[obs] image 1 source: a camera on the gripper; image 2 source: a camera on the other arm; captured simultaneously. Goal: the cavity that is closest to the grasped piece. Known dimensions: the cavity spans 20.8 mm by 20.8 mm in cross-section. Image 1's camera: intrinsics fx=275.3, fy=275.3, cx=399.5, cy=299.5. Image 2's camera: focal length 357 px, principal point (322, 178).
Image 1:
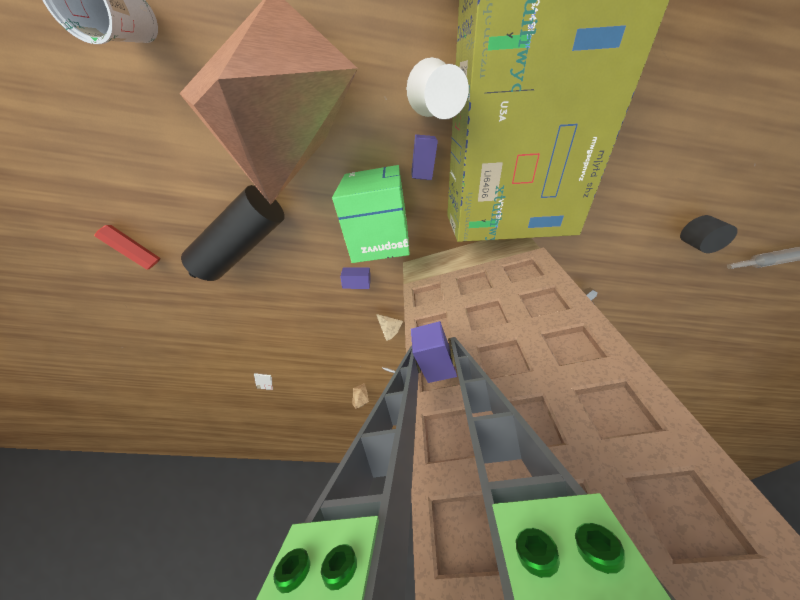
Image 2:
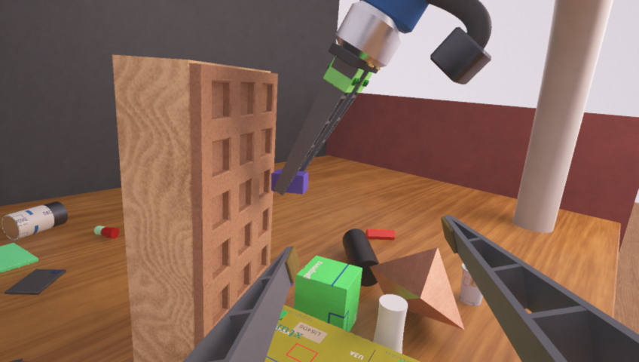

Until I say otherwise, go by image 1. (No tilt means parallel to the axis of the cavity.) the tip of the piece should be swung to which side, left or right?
left

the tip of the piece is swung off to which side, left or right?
right

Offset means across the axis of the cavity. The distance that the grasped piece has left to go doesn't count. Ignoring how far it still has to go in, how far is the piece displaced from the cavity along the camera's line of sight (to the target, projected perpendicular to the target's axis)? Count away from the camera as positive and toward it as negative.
-5.8 mm

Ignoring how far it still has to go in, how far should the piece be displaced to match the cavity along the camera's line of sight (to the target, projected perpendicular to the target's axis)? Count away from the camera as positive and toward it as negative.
+5.8 mm

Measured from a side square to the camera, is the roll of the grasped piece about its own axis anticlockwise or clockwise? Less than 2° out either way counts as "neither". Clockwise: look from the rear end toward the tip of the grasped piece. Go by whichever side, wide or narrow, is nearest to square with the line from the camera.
clockwise

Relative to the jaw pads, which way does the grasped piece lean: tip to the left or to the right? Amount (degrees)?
right, 4°

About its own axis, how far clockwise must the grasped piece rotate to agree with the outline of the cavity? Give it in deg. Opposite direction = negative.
0
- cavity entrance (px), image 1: (438, 370)
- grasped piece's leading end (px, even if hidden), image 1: (440, 368)
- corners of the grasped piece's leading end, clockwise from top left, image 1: (426, 360), (451, 354), (455, 376), (429, 382)
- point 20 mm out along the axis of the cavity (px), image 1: (429, 346)
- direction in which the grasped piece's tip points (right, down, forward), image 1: [0.33, 0.71, 0.62]
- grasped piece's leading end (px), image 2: (274, 179)
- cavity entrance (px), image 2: (265, 184)
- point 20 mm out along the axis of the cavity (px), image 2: (288, 187)
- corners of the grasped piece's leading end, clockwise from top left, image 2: (271, 173), (277, 170), (277, 185), (271, 190)
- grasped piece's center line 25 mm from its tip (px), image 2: (304, 182)
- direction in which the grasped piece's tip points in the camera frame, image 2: [-0.98, -0.09, 0.20]
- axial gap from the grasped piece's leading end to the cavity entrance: 8.6 mm
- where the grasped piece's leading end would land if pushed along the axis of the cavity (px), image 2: (264, 178)
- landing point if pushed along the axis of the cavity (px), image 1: (444, 377)
